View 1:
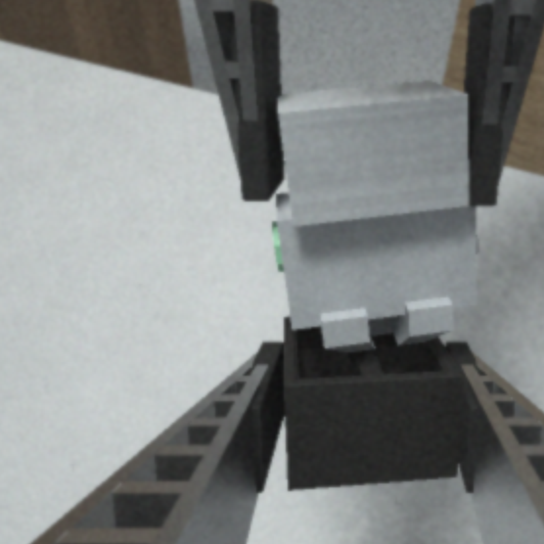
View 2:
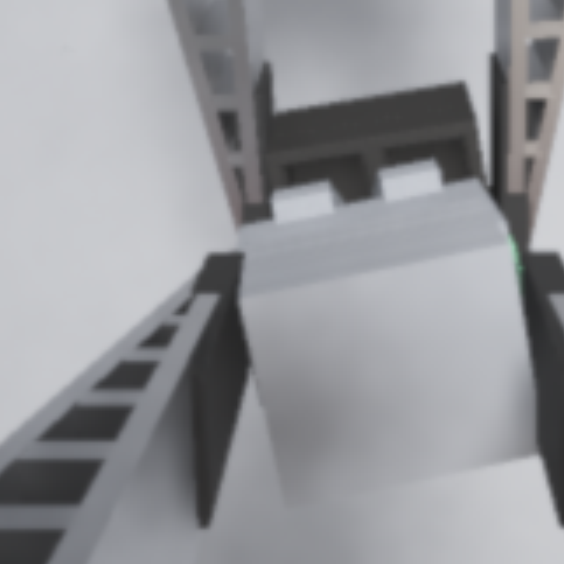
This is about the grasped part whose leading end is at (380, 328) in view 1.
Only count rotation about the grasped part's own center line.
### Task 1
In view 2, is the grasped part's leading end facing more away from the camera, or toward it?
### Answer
away

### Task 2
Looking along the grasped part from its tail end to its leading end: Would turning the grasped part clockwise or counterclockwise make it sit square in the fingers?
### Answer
clockwise

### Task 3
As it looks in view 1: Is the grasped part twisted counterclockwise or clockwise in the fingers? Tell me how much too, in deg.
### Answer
counterclockwise, 10°

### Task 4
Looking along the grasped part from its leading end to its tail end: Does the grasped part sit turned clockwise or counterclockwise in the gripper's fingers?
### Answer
clockwise
